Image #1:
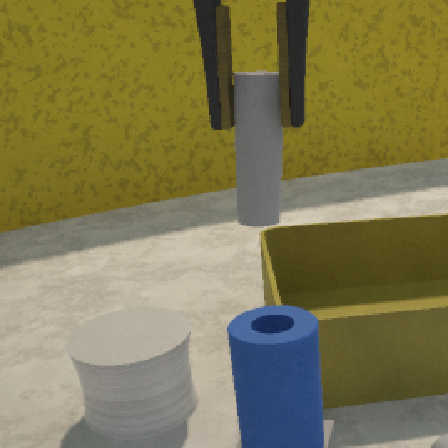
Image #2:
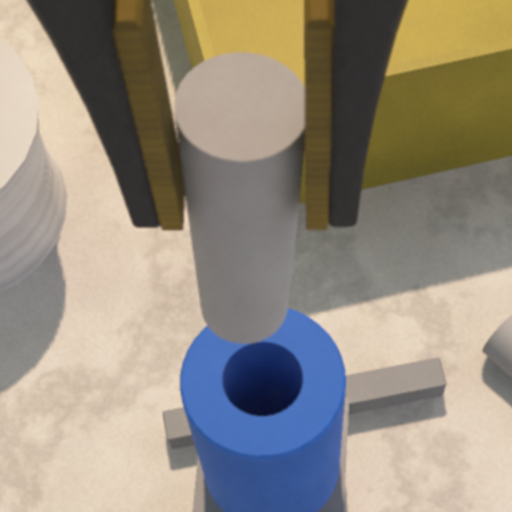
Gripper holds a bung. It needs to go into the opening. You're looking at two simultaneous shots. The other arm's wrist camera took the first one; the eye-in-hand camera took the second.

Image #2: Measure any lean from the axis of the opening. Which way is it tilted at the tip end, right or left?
left

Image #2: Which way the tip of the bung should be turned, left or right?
It should be turned to the right.

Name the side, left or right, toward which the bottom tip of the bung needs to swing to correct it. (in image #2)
right

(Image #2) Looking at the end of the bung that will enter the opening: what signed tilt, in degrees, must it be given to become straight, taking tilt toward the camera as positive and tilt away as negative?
-1.6°

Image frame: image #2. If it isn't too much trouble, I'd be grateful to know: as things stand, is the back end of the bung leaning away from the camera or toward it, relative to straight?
Away

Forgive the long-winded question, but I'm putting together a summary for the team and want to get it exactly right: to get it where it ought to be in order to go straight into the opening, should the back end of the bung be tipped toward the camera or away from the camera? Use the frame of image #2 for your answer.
Toward

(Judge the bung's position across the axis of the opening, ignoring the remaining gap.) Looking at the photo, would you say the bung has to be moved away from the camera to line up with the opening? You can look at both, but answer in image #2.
Yes

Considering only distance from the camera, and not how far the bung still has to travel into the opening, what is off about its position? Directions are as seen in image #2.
It is too close to the camera

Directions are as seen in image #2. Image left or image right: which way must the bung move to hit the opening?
Image right
